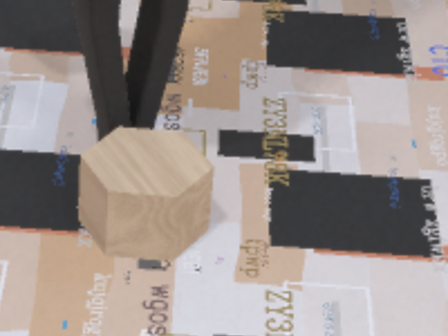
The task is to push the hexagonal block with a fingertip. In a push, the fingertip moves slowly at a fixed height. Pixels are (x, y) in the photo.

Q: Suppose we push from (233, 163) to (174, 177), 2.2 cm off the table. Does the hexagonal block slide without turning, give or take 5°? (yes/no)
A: yes
